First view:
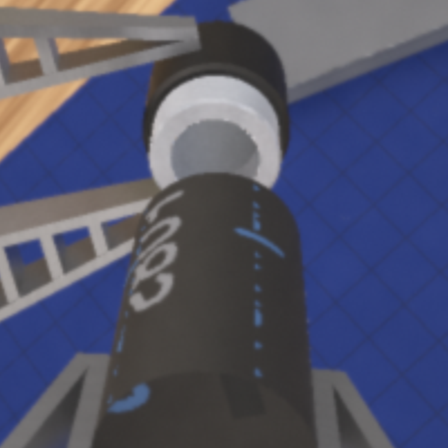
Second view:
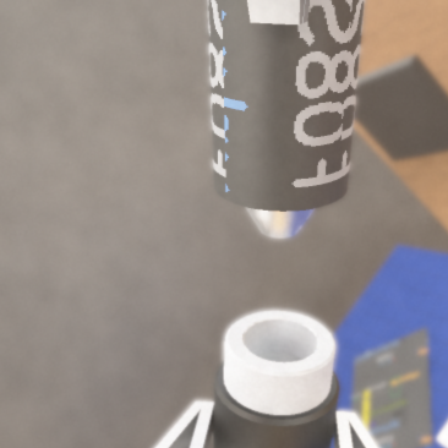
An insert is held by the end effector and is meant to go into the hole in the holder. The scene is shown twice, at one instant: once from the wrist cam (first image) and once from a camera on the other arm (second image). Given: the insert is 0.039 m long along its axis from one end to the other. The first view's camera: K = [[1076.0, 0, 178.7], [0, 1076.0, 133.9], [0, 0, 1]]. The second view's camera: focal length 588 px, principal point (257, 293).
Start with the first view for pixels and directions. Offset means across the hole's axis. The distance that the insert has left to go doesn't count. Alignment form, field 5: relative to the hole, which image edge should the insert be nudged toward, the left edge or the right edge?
Left edge
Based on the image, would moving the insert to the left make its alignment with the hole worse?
No
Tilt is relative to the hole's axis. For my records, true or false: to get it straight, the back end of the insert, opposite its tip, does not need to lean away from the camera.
False
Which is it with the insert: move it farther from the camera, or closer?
Move it farther from the camera, 1.6 mm.
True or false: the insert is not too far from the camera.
True
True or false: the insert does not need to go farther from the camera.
False
